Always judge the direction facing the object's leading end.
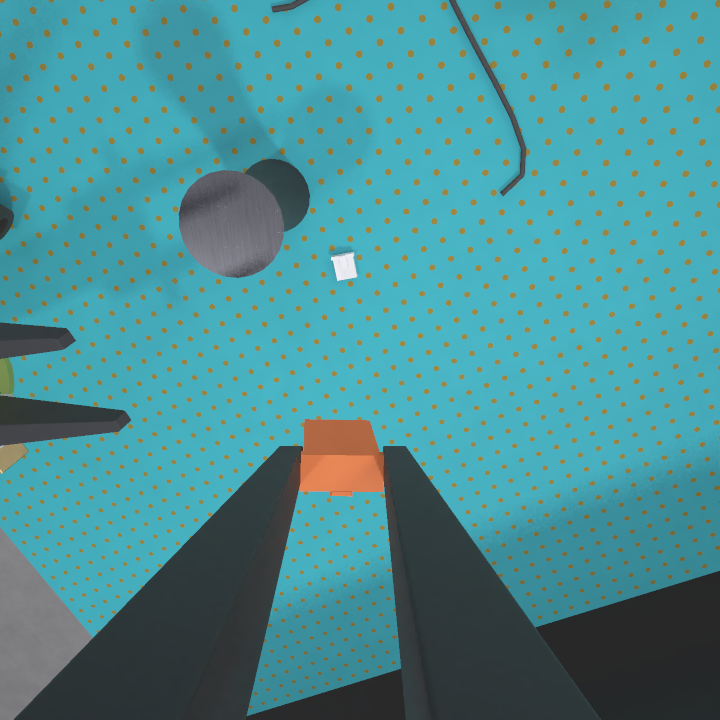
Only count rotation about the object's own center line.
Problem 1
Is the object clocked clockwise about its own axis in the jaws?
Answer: No

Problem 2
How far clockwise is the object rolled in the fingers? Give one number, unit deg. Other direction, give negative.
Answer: -3
